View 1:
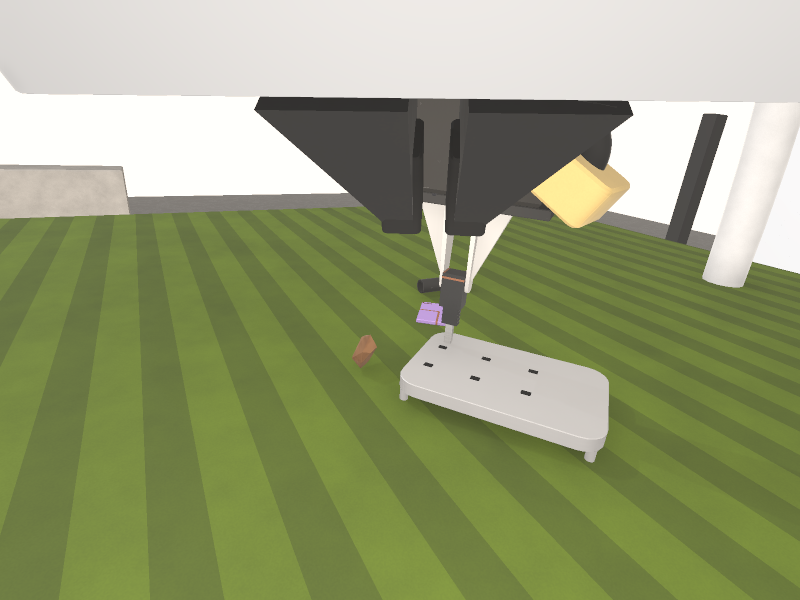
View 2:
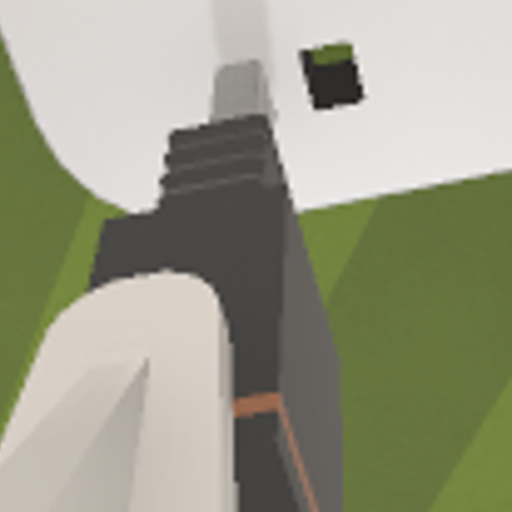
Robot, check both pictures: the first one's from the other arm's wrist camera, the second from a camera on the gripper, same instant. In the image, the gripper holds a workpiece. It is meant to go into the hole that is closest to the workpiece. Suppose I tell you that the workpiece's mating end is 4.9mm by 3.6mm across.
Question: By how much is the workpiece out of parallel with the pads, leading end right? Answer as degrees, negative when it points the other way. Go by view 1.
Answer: 1
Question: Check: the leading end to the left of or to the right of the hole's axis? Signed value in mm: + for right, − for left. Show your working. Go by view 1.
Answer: Leading end at (447, 342), hole at (442, 347)
Gap along the axis ≈ 1.1 mm
Pushed straight in, it lands at (447, 343)
Its miss has a component of 4.4 px right
Scale that way ≈ 1.5 px/mm
Offset = 4.4 / 1.5 = 2.9 mm
Answer: 2.9
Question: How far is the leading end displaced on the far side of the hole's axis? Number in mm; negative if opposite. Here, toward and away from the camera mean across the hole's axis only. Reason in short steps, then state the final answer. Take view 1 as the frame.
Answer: View 1: leading end at (447, 342), hole at (442, 347)
View 2: leading end at (246, 88), hole at (332, 76)
Let g be the gap along the axis, d the offset away from view 1's camera, and s the offset to the right in view 1
s ≈ 2.9 mm
In view 1 it looks 3.8 mm out along the axis: 0.88 g + 0.47 d = 3.8
In view 2 it looks -6.8 mm across the axis (right is positive): -0.88 d - 0.48 s = -6.8
Solving: g = 1.0 mm, d = 6.1 mm
Answer: 6.1
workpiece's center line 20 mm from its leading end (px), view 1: (451, 315)
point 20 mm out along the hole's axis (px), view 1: (446, 319)
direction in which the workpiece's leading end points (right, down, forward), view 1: [-0.07, 0.92, 0.38]
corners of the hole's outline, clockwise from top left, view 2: (297, 51), (350, 40), (365, 101), (314, 112)
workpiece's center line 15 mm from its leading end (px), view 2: (236, 191)
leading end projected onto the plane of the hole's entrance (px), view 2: (246, 81)
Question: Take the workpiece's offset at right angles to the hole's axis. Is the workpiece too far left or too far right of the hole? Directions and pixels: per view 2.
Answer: left
